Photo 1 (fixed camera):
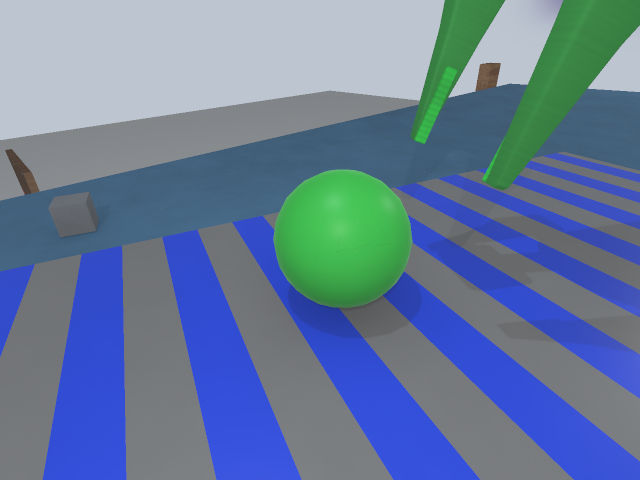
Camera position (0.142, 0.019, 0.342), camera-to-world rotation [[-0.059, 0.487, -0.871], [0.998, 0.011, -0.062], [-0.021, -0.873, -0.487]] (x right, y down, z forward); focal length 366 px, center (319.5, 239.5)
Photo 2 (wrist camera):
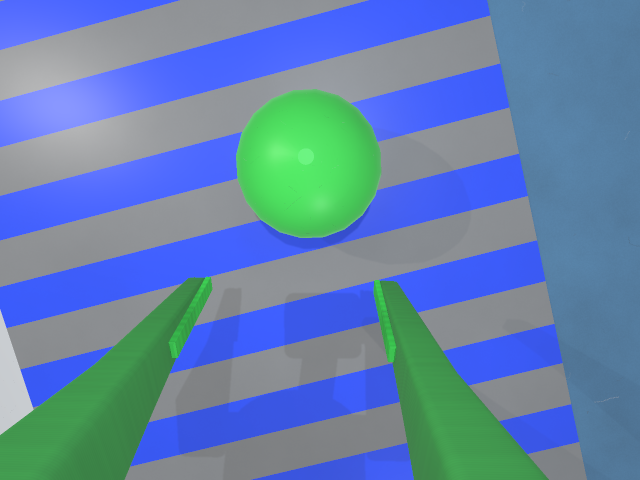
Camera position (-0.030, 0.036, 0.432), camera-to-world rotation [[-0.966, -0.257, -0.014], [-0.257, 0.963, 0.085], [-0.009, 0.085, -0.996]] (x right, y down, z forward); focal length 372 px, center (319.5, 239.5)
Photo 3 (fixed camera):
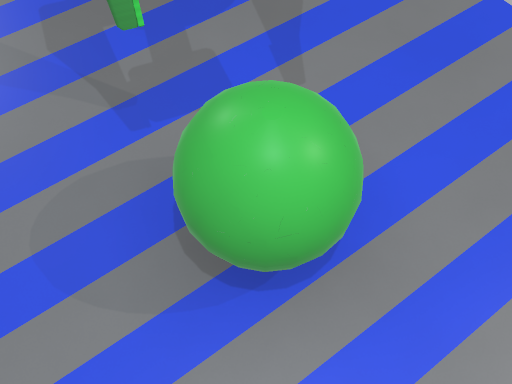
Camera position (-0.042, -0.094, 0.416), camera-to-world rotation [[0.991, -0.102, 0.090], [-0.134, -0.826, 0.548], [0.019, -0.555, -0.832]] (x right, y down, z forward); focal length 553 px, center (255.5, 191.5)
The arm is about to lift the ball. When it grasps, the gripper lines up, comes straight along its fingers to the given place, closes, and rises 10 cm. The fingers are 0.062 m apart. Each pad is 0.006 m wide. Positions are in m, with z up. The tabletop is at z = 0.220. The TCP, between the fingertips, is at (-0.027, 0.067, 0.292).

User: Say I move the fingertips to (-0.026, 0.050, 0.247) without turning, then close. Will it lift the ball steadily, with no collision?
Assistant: No.

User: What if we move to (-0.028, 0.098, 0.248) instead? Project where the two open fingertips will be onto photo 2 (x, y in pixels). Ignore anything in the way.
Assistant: (226, 324) and (348, 327)

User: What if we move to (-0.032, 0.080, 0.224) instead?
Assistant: (251, 283) and (360, 285)
